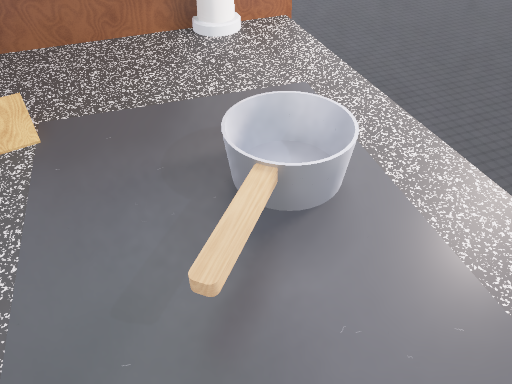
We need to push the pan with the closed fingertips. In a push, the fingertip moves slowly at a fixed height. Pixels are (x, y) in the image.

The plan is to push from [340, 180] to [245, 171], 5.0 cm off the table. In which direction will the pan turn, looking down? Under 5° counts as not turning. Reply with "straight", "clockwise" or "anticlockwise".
clockwise

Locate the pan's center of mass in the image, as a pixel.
[285, 159]
